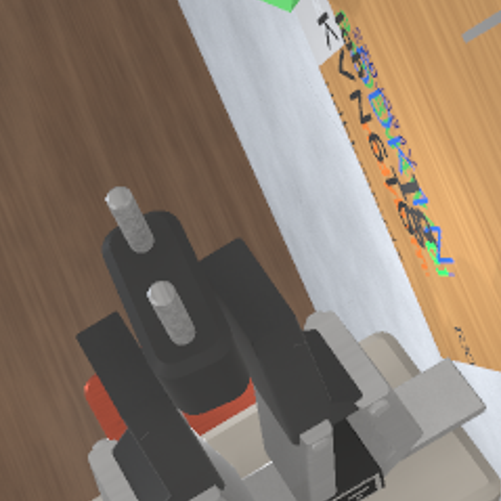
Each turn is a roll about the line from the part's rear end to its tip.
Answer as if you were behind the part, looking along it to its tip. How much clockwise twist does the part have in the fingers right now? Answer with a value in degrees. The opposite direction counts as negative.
-7.5
